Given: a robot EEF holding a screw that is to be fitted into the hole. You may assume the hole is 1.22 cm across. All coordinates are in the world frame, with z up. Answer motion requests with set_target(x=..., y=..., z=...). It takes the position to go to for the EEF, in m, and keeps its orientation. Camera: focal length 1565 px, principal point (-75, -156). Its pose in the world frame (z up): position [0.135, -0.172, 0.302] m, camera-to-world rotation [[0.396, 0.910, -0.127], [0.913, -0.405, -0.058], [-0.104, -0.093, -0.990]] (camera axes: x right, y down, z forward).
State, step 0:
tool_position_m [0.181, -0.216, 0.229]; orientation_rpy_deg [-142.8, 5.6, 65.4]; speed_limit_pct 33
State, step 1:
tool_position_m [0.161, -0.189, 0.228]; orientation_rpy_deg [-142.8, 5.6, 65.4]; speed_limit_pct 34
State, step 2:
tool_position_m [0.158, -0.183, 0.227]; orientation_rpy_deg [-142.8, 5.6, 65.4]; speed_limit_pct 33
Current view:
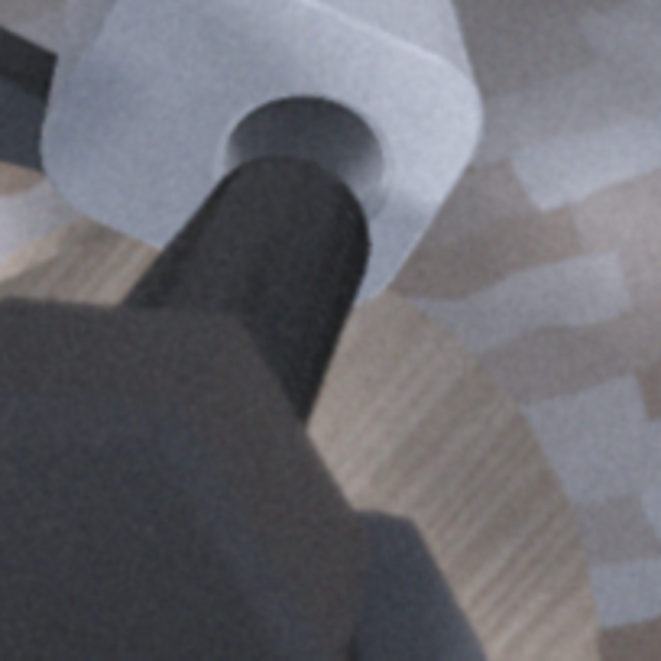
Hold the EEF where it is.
set_target(x=0.158, y=-0.183, z=0.227)
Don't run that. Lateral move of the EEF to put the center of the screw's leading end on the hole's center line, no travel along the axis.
set_target(x=0.160, y=-0.182, z=0.226)
